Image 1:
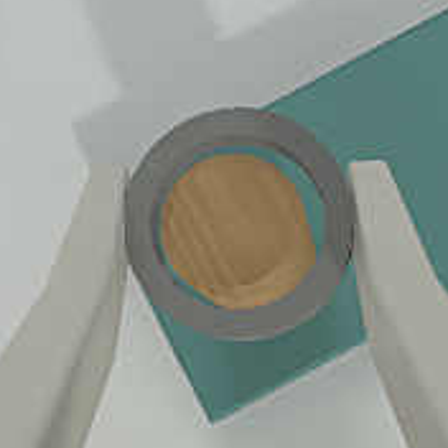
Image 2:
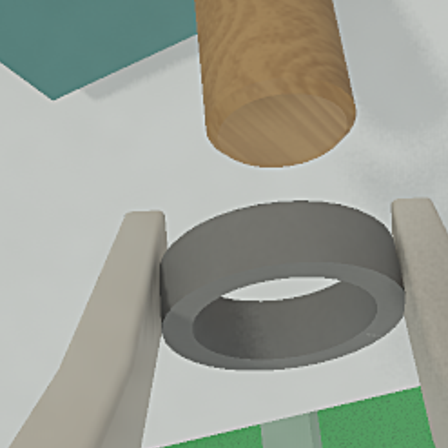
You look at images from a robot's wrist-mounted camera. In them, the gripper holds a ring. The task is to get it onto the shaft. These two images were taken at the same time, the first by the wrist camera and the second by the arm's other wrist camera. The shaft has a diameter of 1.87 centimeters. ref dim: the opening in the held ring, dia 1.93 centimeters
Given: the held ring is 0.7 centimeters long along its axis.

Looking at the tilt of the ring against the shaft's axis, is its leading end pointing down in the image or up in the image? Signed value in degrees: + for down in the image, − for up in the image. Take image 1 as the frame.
0.0

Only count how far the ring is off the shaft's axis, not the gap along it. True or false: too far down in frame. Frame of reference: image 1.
True

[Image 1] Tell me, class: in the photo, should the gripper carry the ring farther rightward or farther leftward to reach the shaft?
It should carry it farther leftward.

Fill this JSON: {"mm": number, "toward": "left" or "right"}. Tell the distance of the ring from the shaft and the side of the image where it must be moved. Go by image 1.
{"mm": 3, "toward": "left"}
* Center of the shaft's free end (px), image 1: (231, 224)
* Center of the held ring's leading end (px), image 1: (242, 228)
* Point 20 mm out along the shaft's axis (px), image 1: (215, 200)
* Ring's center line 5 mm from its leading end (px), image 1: (238, 222)
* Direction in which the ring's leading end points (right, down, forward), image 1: [0.09, 0.22, 0.97]
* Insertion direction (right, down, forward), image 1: [0.09, 0.22, 0.97]
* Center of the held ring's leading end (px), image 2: (276, 260)
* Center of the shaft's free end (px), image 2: (282, 132)
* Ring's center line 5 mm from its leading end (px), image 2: (282, 305)
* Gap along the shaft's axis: 18 mm
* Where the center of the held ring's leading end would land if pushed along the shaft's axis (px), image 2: (258, 121)
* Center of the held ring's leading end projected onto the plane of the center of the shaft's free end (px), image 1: (254, 246)

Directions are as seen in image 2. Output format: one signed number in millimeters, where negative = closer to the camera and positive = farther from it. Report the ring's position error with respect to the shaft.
-3

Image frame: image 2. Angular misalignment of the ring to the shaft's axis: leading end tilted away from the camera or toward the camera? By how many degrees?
0.0°

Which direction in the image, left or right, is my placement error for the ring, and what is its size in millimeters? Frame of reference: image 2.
Left, 3 mm

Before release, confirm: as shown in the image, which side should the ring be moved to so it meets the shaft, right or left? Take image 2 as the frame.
Right

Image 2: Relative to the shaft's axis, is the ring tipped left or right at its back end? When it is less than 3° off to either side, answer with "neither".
neither
